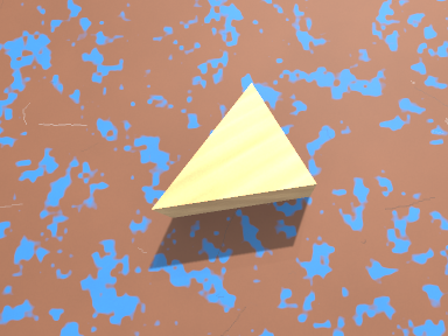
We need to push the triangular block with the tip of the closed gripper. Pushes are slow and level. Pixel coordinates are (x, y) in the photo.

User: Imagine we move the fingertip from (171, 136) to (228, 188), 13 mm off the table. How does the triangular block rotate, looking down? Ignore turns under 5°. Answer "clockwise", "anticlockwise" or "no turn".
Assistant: anticlockwise
